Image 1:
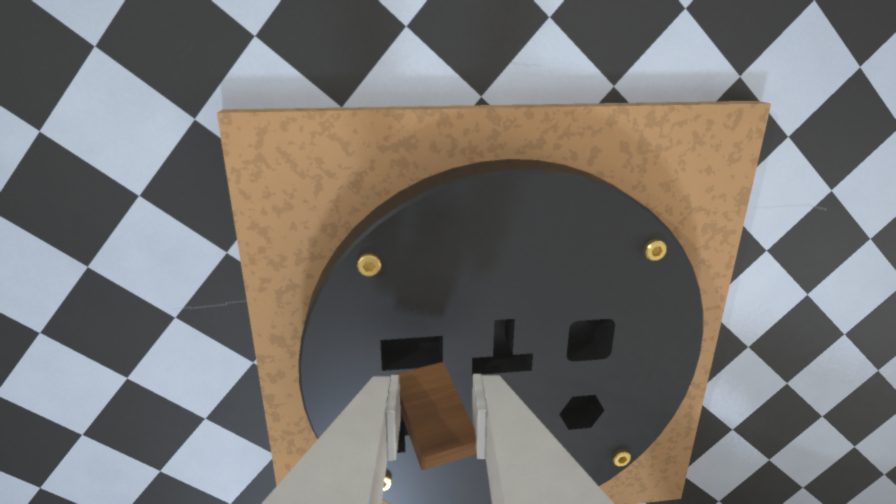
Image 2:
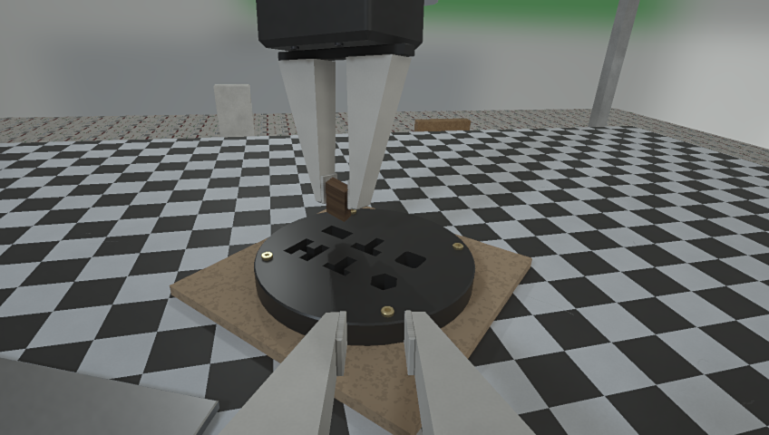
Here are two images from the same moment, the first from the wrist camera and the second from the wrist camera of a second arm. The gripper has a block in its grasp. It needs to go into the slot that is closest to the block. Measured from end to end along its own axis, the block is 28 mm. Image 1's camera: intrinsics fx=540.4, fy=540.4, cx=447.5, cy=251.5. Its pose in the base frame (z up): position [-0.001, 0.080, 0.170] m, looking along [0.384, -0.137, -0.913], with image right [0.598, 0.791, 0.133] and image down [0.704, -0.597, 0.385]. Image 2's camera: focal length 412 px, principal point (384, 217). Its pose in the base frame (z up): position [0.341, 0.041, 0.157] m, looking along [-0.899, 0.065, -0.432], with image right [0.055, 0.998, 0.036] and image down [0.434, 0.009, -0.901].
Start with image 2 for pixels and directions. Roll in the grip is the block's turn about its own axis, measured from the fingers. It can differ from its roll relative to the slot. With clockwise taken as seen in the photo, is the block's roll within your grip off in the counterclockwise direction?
No

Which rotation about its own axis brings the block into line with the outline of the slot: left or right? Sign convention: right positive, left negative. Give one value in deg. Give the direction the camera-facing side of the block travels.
-1

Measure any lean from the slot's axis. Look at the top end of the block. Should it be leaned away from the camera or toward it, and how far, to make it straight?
Away from the camera, 20 degrees

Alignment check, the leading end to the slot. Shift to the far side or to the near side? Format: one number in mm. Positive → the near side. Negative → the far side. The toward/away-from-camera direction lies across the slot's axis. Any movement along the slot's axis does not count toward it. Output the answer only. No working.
0.4
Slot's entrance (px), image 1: (412, 353)
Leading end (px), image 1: (417, 374)
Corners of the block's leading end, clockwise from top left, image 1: (394, 374), (440, 362), (439, 375), (394, 387)
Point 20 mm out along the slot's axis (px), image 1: (417, 391)
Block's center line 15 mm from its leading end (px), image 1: (434, 414)
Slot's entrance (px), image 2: (336, 232)
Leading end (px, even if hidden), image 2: (338, 214)
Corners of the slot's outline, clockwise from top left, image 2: (320, 231), (331, 225), (353, 233), (342, 239)
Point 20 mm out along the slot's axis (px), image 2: (336, 206)
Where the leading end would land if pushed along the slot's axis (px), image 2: (338, 231)
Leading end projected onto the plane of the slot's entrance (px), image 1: (414, 350)

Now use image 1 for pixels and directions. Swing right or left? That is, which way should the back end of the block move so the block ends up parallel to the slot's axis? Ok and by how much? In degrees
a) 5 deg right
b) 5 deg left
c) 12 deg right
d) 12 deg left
d

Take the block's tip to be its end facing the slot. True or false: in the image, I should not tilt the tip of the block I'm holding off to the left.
True
